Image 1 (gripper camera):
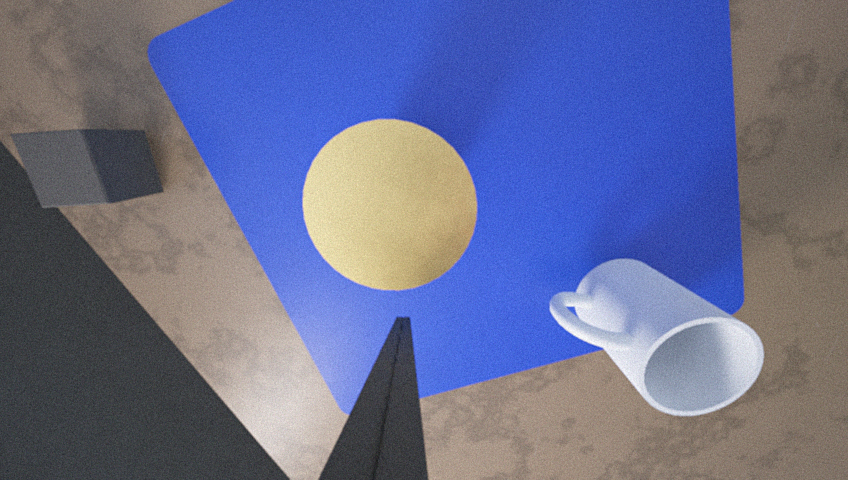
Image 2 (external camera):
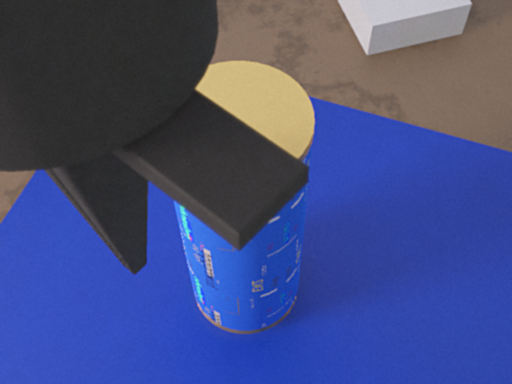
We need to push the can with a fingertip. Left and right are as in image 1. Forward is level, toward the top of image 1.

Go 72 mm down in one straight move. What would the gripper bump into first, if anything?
Nothing
